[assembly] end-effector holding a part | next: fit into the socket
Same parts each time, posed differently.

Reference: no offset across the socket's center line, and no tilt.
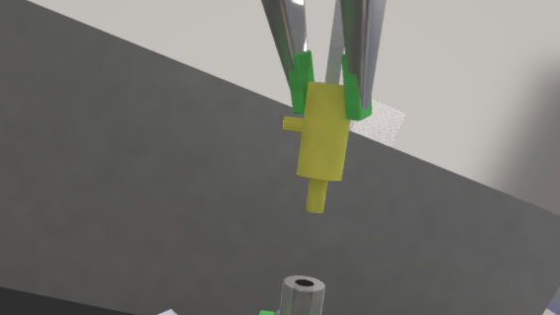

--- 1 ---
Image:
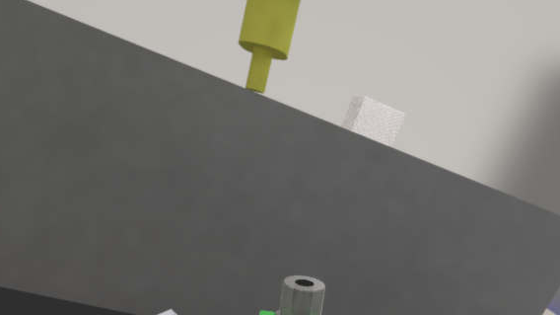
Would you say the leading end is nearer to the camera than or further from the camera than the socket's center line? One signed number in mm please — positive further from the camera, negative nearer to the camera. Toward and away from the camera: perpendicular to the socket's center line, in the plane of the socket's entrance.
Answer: -3.5
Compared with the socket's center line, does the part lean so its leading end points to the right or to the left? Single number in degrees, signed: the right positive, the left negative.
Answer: -7
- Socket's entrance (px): (304, 282)
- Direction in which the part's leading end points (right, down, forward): [-0.24, 0.96, 0.17]
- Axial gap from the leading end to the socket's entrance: 67.4 mm

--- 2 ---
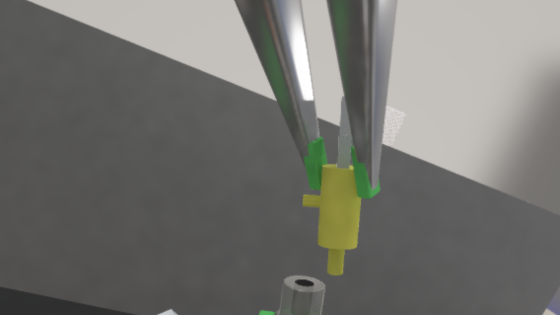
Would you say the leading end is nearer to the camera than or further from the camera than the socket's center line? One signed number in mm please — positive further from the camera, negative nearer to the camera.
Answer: +16.2
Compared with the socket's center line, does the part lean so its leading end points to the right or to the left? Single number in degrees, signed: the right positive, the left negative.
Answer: +4
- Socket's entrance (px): (304, 282)
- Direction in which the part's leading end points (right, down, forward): [-0.05, 0.97, 0.26]
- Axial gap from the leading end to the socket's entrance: 0.4 mm

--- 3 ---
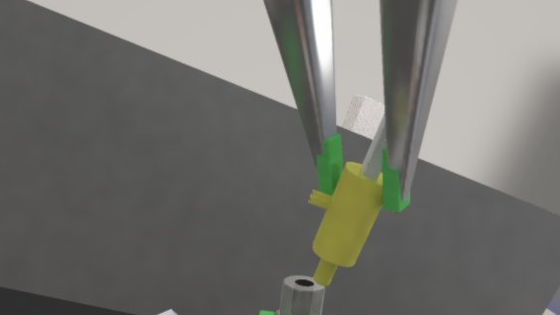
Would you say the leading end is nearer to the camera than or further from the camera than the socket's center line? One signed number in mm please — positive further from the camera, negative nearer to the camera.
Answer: -5.1
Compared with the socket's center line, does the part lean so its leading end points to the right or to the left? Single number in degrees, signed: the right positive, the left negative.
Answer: -13
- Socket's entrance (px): (304, 282)
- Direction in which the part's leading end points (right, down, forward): [-0.33, 0.84, 0.42]
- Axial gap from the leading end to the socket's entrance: 3.6 mm

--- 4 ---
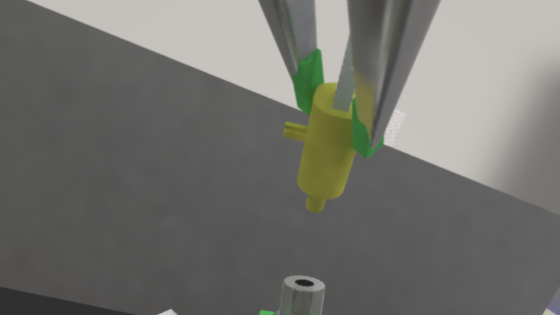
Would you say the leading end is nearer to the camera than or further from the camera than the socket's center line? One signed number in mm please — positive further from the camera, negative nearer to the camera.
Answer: -2.6
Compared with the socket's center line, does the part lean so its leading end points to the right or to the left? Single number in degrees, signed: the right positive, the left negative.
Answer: -5
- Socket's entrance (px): (304, 282)
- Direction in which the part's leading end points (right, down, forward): [-0.15, 0.63, 0.76]
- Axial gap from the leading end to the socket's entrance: 30.7 mm
